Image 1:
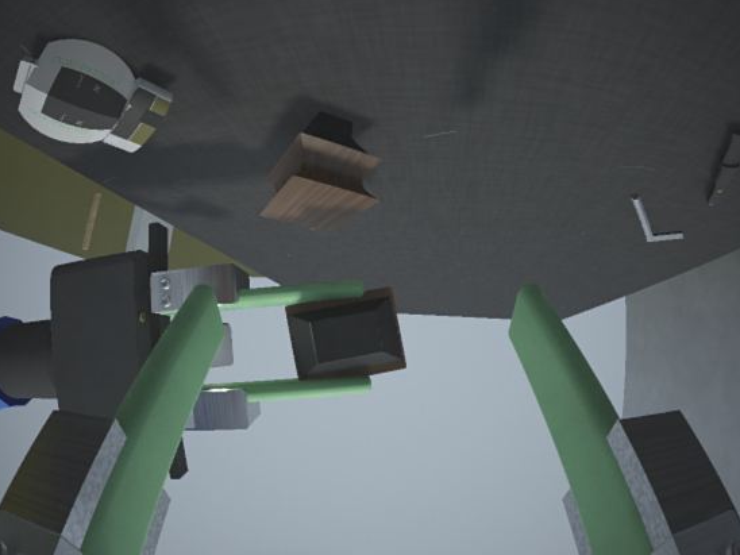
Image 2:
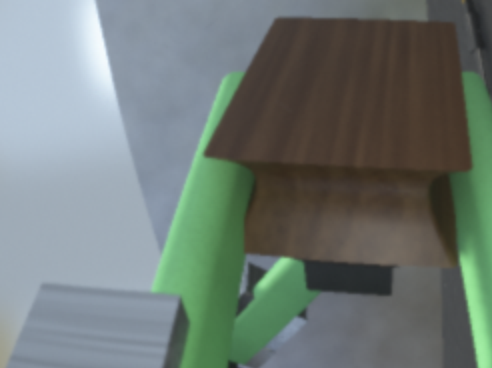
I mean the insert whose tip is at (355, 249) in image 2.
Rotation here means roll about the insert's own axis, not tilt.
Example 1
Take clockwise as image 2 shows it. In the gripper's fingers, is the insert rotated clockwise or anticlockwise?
clockwise
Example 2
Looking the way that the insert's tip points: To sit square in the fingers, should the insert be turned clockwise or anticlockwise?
anticlockwise
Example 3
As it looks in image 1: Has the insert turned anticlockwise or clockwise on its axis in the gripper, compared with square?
anticlockwise
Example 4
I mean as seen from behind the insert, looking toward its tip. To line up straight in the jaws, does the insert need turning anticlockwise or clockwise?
anticlockwise
